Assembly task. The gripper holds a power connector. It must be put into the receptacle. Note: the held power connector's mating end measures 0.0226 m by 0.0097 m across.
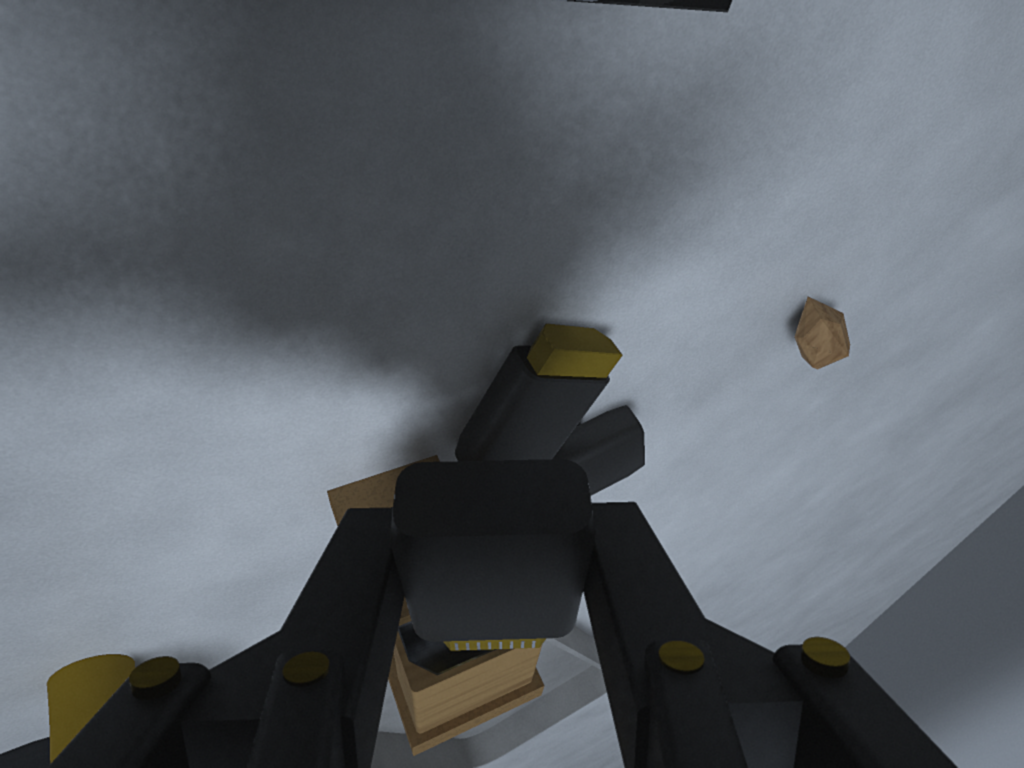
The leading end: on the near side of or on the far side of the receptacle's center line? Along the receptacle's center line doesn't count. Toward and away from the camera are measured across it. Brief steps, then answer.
Leading end at [494, 622], receptacle at [468, 628]
Gap along the axis ≈ 2.3 mm
Pushed straight in, it lands at [494, 627]
Its miss has a component of 3.8 px to the far side
Scale that way ≈ 5.35 px/mm
Offset = 3.8 / 5.35 = 0.7 mm
Answer: far side
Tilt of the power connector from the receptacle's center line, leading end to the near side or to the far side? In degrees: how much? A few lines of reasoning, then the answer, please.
If it were straight, the power connector would be seen about 22° from end-on
It's seen about 20° from end-on
Its back end leans 22 - 20 = 2° to the near side, so its leading end points to the far side
Answer: 2° to the far side
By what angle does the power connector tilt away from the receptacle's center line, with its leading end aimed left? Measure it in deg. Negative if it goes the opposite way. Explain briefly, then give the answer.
Leading end at [494, 622]
30 mm back along its center line: [493, 548]
If it were straight, that would be at [505, 545]
The difference has a component of 11.8 px left
At about 6.68 px/mm, that's 11.8 / 6.68 = 1.8 mm
Its back end leans asin(1.8 / 30) = 3° that way, so its leading end points right
Answer: -3
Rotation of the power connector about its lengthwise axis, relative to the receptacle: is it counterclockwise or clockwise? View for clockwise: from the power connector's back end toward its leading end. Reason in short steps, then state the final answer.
Across its leading end, its midline runs from [432, 624] to [556, 621]
Matched to the receptacle, that would run from [436, 648] to [549, 597]
So it's rolled about 23° clockwise
Answer: clockwise
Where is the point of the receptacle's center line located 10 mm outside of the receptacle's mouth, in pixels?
[469, 607]
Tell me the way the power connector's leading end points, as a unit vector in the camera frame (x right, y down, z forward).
[-0.01, 0.64, 0.77]
